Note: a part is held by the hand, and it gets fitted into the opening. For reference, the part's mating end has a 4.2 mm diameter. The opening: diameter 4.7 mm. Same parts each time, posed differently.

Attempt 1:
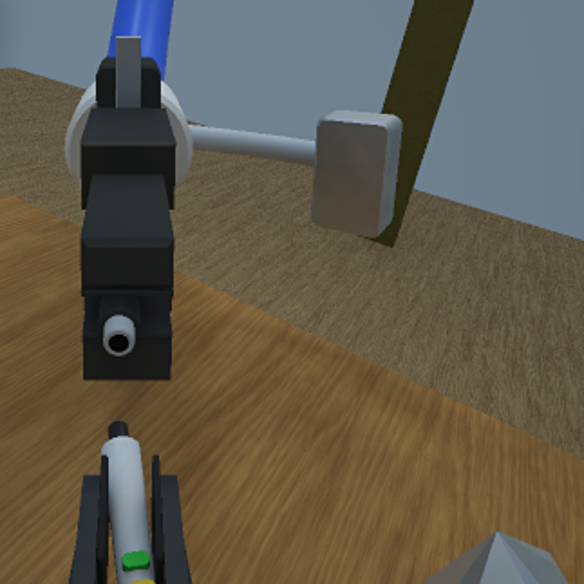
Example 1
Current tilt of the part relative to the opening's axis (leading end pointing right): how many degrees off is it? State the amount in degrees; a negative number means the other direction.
-7
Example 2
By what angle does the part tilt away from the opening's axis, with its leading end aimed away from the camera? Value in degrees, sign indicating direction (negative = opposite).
-9
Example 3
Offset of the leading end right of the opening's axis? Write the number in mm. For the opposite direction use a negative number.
0.3
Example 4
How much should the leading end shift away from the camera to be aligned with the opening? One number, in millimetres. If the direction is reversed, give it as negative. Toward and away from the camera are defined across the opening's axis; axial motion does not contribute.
-3.9
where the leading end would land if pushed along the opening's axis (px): (119, 357)

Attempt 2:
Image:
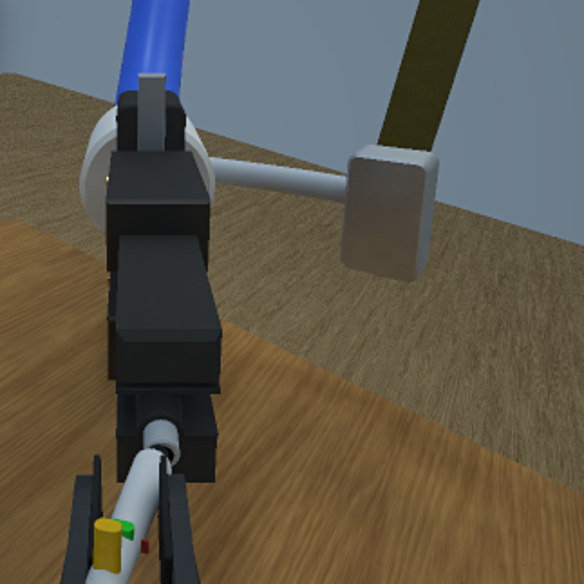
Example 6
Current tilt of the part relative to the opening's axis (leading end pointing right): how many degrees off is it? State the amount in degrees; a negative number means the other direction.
14
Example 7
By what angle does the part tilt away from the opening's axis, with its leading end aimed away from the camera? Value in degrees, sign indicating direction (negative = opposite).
14
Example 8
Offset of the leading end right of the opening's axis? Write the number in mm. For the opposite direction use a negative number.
-0.8
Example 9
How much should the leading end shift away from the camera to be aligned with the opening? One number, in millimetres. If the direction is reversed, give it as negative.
3.1
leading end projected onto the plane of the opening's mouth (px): (157, 443)

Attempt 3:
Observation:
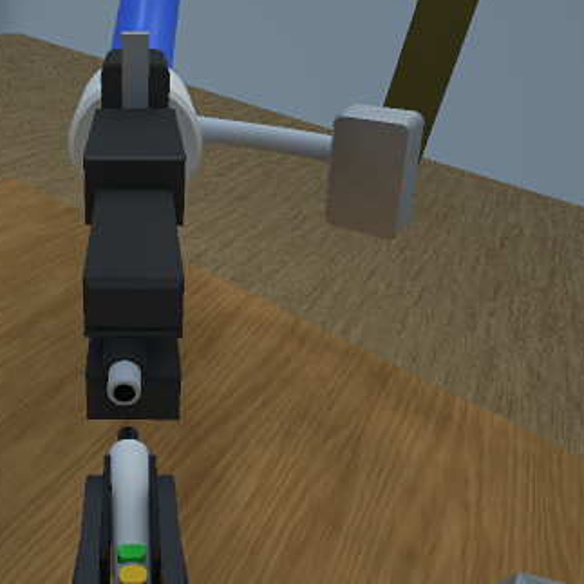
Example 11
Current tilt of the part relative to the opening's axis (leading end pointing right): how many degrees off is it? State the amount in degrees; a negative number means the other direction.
-2
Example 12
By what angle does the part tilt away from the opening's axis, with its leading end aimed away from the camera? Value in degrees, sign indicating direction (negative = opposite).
1
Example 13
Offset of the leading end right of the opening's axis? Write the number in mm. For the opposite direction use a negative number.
1.0
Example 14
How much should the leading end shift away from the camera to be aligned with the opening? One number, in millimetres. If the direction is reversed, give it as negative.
0.2
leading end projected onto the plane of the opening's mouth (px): (128, 392)

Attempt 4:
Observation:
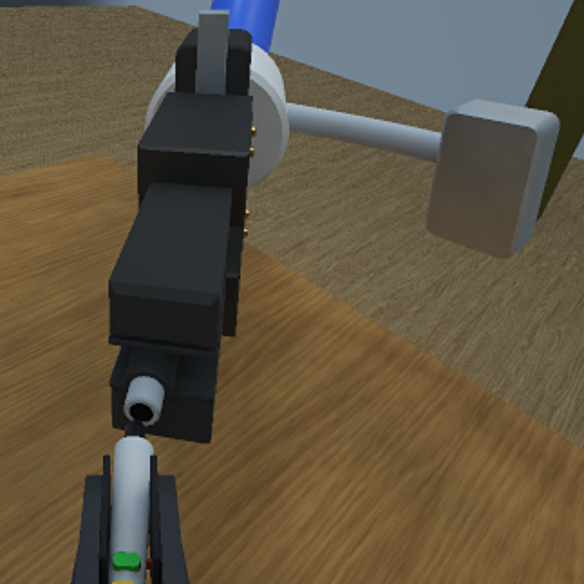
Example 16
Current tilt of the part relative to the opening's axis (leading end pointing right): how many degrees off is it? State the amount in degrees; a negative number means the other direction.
-9
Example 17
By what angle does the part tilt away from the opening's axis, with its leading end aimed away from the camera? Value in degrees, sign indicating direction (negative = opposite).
-1
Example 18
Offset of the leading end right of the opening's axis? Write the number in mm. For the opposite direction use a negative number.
-0.4
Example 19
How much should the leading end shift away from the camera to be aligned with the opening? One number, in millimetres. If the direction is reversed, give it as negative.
-2.4
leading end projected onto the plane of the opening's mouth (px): (137, 421)

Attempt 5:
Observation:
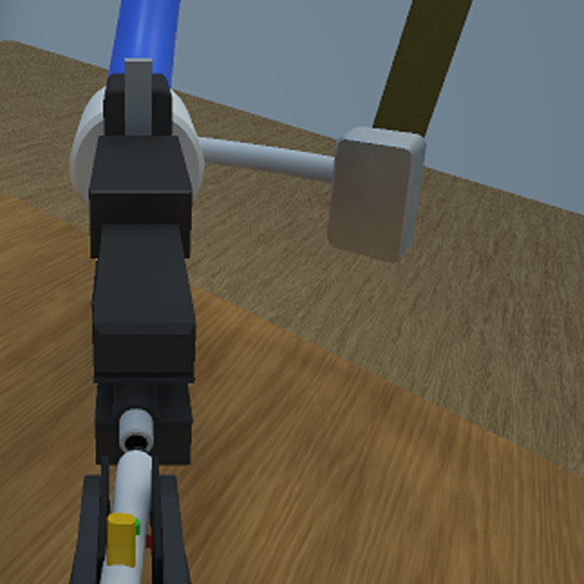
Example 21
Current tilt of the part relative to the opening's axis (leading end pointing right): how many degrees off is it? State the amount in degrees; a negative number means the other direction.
5
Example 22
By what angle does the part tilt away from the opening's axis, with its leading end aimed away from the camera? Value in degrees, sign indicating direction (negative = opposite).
20
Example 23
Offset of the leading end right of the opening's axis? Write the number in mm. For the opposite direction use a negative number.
0.5
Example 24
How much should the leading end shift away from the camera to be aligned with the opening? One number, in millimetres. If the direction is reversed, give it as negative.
4.0
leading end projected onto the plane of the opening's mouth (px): (138, 428)

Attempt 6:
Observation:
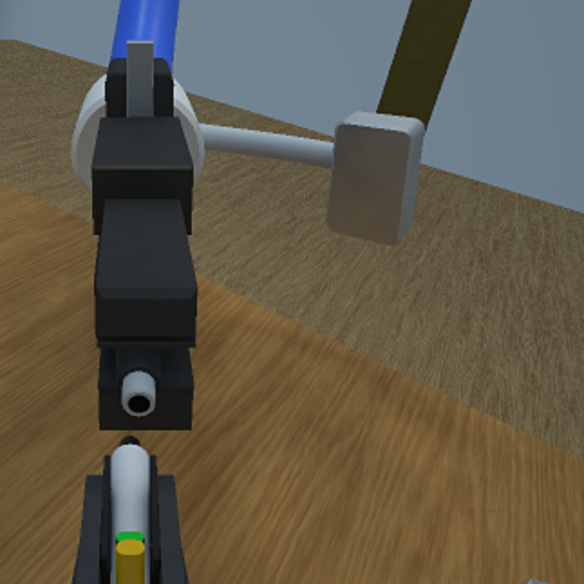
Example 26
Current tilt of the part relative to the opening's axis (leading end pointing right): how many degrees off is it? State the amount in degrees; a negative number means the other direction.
0
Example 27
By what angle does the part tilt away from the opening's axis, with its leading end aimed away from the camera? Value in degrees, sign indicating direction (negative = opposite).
10
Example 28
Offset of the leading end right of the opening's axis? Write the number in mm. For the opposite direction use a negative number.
-2.0
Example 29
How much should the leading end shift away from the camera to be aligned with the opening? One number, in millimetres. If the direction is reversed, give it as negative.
0.1
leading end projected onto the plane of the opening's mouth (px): (130, 403)

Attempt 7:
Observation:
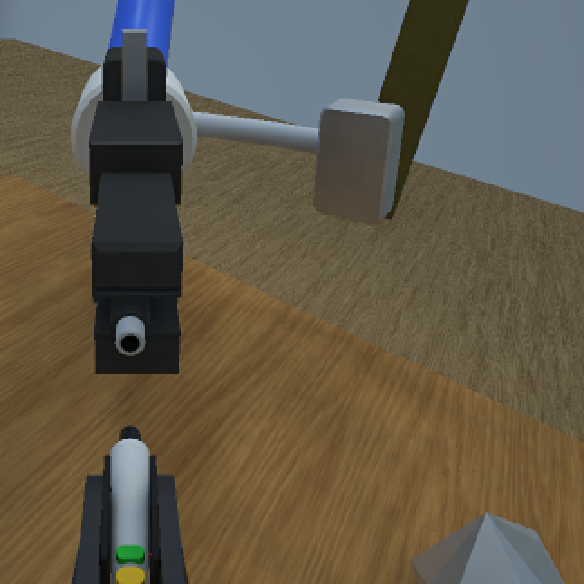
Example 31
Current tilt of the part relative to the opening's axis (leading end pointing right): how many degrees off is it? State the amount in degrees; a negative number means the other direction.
0
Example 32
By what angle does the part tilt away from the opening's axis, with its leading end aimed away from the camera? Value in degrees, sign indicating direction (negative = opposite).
0
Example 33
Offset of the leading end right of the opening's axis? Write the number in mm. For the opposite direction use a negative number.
0.0
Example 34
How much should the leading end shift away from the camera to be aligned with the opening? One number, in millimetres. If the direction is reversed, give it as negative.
0.0
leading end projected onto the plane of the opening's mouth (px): (130, 343)

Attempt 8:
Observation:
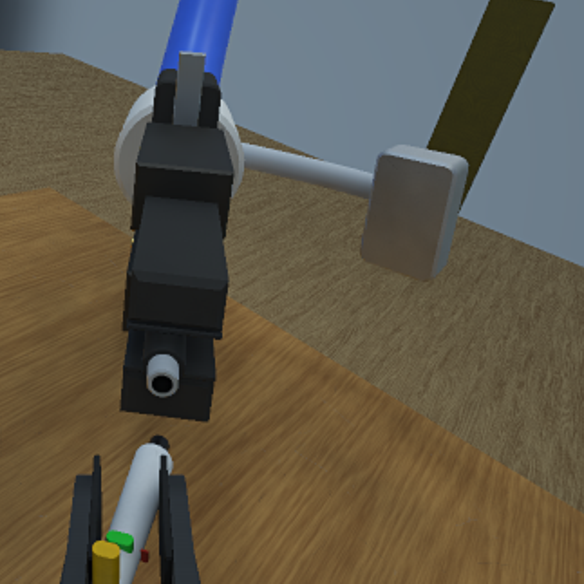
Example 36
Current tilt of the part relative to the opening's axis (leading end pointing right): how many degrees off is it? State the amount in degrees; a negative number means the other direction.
11
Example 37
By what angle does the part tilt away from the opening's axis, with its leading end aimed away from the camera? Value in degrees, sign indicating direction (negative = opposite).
5
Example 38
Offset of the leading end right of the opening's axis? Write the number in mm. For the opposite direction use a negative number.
0.2
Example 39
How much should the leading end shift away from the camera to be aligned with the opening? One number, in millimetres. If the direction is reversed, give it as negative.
-0.2
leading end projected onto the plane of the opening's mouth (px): (162, 385)
